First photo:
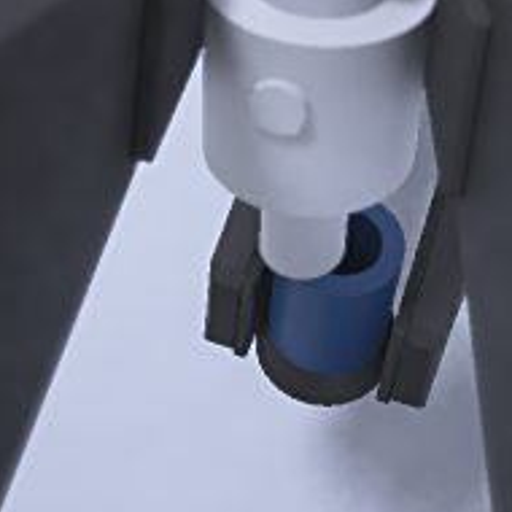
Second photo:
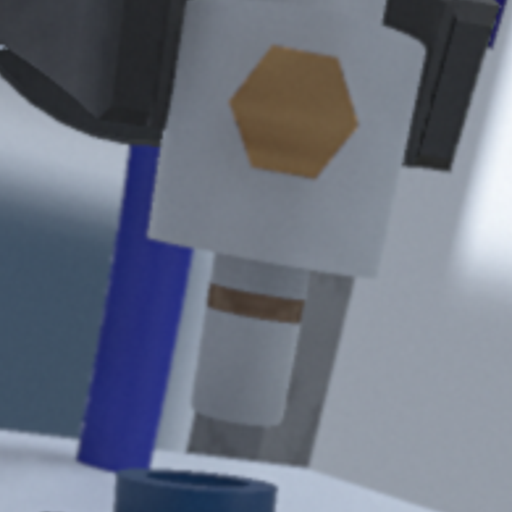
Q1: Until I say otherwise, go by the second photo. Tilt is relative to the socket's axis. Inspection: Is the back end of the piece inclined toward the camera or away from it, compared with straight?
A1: The back end is inclined 7° toward the camera.
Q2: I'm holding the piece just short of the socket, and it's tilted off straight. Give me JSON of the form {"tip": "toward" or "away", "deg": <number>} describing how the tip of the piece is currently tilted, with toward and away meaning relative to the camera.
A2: {"tip": "away", "deg": 7}
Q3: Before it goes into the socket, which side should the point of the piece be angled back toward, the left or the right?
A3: It should be angled back toward the right.
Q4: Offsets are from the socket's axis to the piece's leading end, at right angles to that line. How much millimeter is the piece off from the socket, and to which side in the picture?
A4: 3 mm to the right
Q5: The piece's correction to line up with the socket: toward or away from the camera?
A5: Toward
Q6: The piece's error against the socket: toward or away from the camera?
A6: Away
